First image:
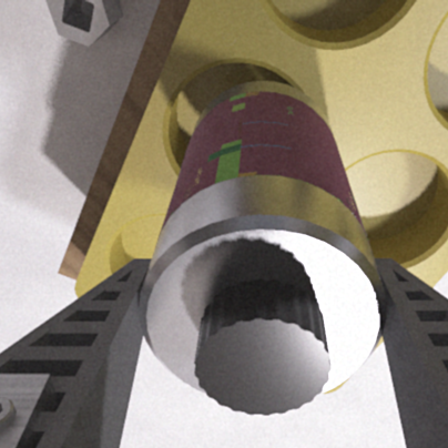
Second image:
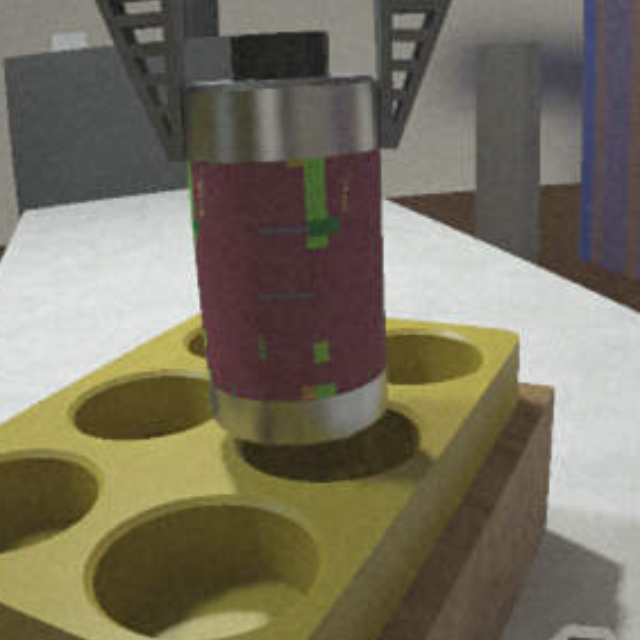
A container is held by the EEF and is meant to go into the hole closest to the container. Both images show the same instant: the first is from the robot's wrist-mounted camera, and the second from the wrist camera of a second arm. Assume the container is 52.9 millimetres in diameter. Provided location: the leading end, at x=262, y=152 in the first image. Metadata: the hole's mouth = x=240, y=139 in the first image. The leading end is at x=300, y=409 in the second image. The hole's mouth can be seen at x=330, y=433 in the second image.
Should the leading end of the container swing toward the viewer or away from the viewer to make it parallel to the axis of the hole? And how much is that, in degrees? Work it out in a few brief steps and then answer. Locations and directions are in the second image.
If it were straight, the container would be seen about 65° from end-on
It's seen about 65° from end-on
Its rear end leans 65 - 65 = 0°
Answer: 0 degrees
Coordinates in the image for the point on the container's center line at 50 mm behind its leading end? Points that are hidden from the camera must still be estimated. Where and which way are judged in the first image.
x=262, y=219
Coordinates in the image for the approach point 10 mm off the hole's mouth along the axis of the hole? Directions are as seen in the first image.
x=239, y=149
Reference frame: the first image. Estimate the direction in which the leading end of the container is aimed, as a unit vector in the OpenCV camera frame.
[0.00, -0.57, 0.82]
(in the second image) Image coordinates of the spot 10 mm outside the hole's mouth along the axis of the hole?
x=328, y=403
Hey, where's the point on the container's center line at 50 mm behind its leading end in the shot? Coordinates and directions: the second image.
x=288, y=246
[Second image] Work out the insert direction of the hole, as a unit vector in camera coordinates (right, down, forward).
[0.02, 0.94, 0.35]
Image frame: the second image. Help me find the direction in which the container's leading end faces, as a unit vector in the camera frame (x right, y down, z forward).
[0.02, 0.94, 0.35]
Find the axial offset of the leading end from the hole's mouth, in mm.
7.5 mm
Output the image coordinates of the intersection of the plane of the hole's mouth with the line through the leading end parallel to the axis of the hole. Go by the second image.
x=302, y=432
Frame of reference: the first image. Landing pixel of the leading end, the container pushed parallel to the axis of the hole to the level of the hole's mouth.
x=262, y=145
